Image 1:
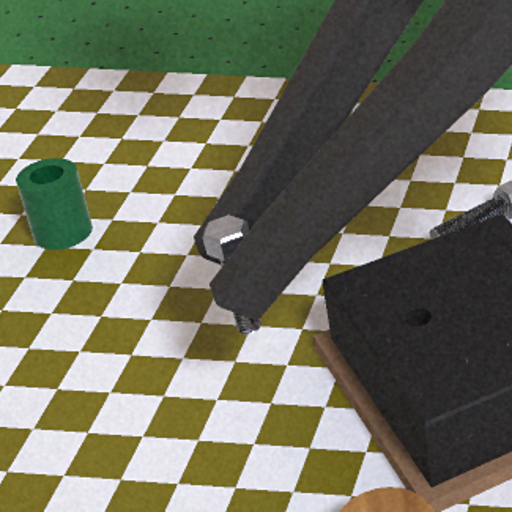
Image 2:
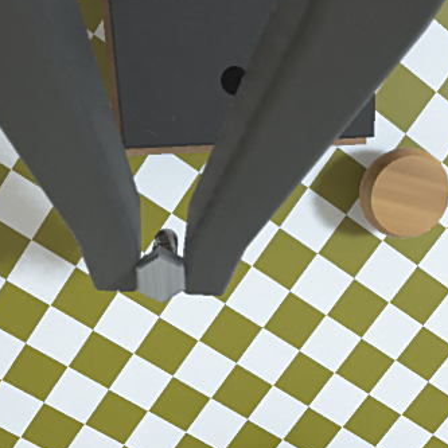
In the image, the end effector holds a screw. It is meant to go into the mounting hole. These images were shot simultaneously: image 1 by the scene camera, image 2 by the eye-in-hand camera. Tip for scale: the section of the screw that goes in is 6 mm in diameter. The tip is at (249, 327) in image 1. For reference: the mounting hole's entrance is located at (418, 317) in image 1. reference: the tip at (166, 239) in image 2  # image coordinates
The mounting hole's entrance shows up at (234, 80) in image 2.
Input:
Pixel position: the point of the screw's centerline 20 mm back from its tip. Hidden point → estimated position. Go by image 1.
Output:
(233, 264)
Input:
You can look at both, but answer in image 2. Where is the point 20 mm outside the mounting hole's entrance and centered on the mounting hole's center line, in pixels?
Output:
(242, 80)
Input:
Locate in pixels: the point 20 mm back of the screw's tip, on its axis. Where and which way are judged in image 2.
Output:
(163, 263)
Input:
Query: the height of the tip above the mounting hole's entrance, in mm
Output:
0.2
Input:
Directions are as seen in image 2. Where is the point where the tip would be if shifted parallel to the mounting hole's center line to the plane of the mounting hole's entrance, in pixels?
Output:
(166, 239)
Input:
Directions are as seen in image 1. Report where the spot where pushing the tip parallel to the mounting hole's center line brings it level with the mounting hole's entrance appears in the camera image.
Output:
(249, 327)
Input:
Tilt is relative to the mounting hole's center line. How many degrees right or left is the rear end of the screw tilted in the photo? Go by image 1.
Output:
2° left.
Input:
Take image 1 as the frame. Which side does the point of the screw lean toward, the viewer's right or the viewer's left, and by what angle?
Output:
The viewer's right, 2°
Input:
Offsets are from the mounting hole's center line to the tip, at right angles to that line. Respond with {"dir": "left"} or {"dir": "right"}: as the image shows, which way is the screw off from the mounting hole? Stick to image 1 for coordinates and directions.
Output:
{"dir": "left"}
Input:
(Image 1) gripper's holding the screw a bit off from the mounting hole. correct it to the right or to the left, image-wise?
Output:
to the right
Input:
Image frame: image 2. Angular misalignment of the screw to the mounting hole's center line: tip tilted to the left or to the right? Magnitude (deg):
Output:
1° right
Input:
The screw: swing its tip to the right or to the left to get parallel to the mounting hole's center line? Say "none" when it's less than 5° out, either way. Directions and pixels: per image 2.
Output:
none
